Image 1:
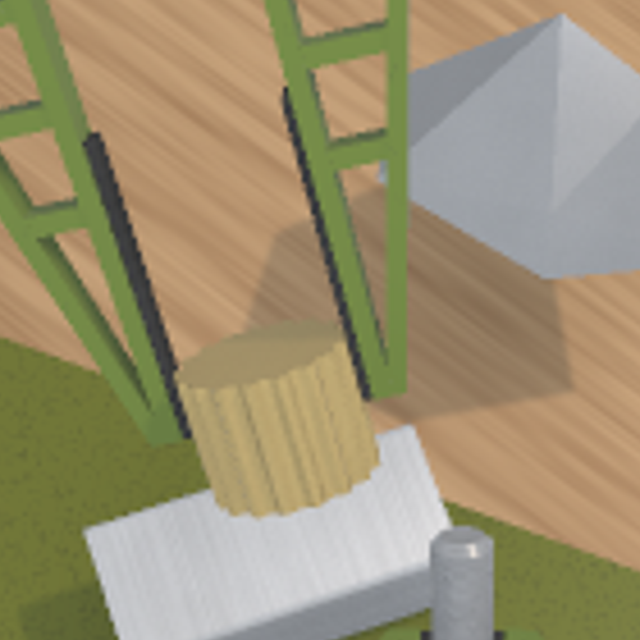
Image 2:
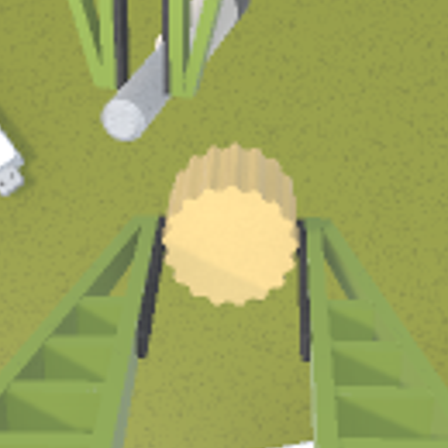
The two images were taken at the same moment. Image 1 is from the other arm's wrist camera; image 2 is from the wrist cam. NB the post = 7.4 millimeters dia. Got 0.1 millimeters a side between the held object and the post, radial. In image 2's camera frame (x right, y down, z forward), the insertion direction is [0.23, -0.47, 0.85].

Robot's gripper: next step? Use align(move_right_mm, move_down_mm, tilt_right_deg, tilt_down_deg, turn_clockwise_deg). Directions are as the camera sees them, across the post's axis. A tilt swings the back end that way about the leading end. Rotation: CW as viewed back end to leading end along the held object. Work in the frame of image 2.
align(-19.5, -10.7, -12, 1, 0)
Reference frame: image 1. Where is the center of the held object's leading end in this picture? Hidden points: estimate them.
(297, 477)
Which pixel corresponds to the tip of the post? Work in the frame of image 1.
(462, 535)
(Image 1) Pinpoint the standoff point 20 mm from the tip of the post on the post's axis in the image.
(460, 367)
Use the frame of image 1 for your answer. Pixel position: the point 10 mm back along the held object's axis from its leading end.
(274, 400)
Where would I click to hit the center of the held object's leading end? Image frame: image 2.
(233, 201)
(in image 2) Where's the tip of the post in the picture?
(120, 123)
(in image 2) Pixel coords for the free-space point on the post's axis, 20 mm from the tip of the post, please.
(77, 175)
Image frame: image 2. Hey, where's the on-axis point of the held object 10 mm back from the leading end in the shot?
(231, 229)
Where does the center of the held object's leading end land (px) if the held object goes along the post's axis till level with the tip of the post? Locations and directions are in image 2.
(237, 194)
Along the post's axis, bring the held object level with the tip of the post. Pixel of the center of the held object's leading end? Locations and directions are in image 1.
(299, 498)
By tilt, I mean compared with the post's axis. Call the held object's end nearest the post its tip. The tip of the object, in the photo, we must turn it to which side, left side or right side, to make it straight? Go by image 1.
left
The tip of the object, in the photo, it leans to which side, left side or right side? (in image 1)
right
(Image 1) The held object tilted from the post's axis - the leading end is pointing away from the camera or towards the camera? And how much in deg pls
1 degree away
